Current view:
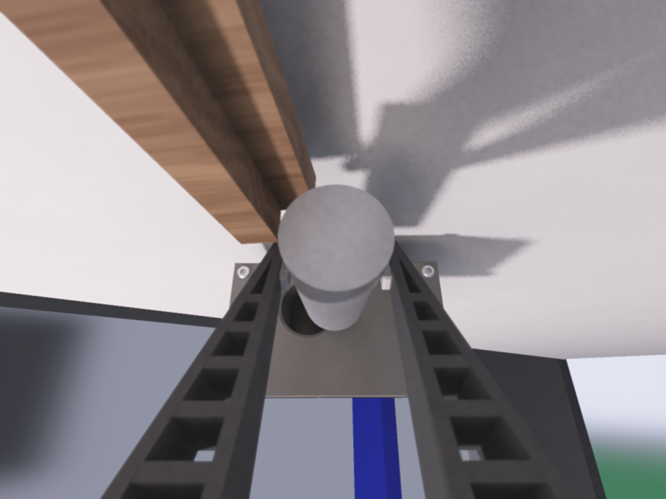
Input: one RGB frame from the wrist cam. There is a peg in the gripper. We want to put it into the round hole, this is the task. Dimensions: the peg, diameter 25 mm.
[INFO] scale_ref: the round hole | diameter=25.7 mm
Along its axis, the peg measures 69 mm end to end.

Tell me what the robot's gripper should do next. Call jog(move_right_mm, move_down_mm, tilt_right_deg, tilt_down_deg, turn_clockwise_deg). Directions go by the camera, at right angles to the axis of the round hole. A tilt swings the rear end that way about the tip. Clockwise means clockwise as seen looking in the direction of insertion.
jog(-12.1, -0.3, 0, -2, 0)
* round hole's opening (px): (308, 306)
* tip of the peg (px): (334, 300)
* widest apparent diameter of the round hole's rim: 56 px
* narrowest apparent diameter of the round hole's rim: 54 px
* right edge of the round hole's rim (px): (336, 306)
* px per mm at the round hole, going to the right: 2.2
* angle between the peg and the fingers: 59°
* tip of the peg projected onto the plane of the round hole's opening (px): (334, 306)
